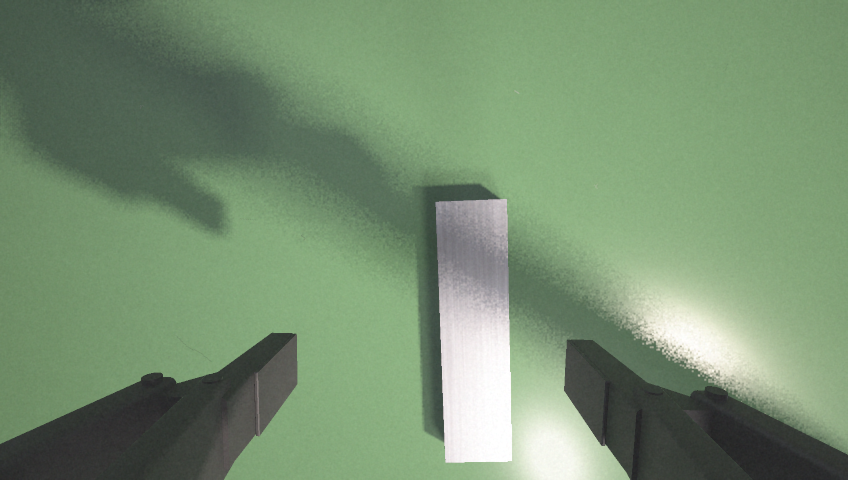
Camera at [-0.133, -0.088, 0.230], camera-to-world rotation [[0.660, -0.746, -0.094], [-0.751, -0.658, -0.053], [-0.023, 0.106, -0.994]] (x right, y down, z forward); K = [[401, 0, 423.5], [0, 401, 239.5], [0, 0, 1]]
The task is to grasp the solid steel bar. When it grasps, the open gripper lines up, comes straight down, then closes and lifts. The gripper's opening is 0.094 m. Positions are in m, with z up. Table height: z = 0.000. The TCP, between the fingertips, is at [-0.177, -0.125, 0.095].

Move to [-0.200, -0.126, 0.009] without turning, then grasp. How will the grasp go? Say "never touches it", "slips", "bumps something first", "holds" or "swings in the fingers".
bumps something first

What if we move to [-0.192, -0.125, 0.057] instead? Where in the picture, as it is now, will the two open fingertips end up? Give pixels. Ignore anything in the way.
[305, 348] and [515, 353]

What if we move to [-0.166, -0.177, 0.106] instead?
[426, 449] and [716, 457]

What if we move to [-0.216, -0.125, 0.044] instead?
[281, 374] and [474, 379]

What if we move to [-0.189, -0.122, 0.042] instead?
[313, 328] and [507, 333]

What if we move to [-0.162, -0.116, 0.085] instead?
[311, 303] and [564, 308]

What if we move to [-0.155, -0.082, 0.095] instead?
[241, 231] and [517, 236]

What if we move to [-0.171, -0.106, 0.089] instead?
[273, 305] and [533, 310]

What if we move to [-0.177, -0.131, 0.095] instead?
[309, 369] and [577, 375]
